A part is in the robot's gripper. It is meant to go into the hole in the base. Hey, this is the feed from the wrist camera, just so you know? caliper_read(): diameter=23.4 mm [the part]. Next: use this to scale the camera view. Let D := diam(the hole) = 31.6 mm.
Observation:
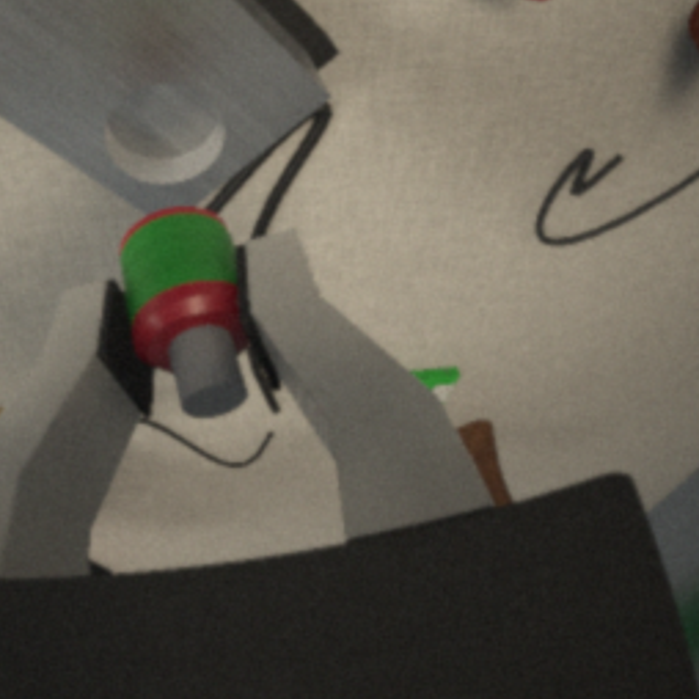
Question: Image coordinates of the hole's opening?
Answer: [165, 136]

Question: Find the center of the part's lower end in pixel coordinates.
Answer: [173, 241]

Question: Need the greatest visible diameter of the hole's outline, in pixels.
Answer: 120 px

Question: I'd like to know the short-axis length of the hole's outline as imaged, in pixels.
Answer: 99 px

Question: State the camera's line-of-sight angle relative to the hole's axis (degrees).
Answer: 34°

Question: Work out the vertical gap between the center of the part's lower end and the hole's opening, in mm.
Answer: 42.0 mm

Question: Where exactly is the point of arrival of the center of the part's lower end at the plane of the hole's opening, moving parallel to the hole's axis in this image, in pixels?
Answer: [162, 131]

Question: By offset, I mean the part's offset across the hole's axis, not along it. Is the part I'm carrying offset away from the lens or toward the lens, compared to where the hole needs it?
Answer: It's offset toward the lens.

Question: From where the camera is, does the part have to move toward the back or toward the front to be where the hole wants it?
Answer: back

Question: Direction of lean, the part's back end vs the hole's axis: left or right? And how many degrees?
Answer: right, 6°

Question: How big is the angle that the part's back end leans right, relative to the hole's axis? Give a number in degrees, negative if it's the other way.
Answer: +6
